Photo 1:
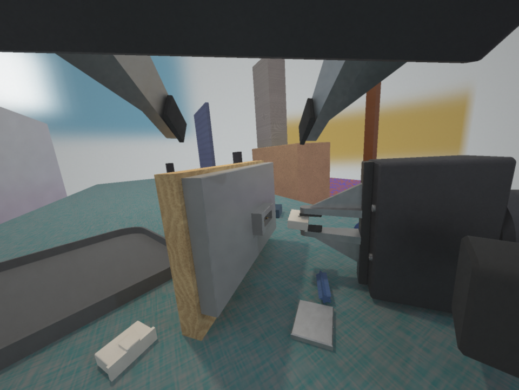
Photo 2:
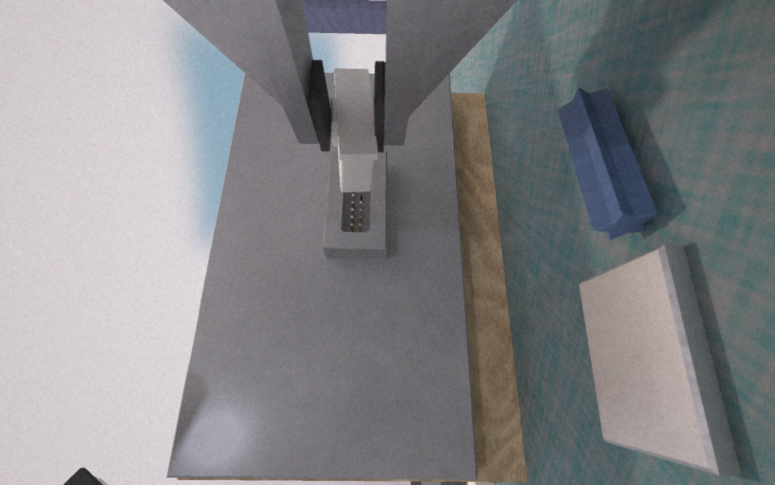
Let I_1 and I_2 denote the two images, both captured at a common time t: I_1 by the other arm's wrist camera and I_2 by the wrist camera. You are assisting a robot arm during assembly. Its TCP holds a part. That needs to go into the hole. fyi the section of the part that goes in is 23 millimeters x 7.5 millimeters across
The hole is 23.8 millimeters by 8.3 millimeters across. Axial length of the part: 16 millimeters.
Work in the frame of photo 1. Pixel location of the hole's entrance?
[268, 218]
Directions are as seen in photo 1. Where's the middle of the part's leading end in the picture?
[289, 218]
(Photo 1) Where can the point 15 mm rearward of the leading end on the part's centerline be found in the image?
[307, 220]
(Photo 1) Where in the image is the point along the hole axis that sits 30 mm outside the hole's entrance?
[303, 219]
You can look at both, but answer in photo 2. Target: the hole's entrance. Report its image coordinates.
[356, 196]
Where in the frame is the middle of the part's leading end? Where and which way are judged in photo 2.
[352, 154]
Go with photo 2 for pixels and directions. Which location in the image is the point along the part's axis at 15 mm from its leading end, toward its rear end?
[354, 111]
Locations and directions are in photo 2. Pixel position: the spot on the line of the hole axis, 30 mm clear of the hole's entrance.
[349, 130]
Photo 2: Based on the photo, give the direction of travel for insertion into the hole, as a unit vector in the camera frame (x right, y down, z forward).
[-0.02, 0.36, 0.93]
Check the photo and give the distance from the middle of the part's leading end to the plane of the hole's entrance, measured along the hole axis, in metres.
0.0181 m
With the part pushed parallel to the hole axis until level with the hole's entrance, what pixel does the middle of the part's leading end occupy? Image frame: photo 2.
[356, 190]
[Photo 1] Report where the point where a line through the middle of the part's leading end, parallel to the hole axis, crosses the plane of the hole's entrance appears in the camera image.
[268, 217]
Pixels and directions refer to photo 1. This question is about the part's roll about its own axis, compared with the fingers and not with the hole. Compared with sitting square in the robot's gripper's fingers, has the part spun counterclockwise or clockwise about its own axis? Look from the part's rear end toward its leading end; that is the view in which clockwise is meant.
counterclockwise
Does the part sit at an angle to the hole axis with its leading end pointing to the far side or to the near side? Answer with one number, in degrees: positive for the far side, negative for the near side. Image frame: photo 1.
-4
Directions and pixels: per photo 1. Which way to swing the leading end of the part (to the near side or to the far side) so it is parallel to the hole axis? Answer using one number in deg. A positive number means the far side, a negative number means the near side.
4
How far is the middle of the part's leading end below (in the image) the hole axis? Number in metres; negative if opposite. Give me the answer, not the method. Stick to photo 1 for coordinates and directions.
-0.0007
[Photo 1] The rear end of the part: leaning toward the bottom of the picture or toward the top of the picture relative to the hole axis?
down
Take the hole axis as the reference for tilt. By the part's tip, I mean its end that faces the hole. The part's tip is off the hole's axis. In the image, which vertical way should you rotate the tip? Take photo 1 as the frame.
Down
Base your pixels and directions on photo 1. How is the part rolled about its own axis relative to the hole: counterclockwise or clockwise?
counterclockwise
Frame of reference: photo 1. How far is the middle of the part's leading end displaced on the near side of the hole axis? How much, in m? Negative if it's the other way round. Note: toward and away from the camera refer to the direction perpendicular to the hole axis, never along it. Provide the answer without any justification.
-0.0018
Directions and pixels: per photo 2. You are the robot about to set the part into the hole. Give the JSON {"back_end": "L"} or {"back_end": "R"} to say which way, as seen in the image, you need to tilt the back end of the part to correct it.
{"back_end": "L"}
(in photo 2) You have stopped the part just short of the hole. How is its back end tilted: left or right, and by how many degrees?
Right, 6°
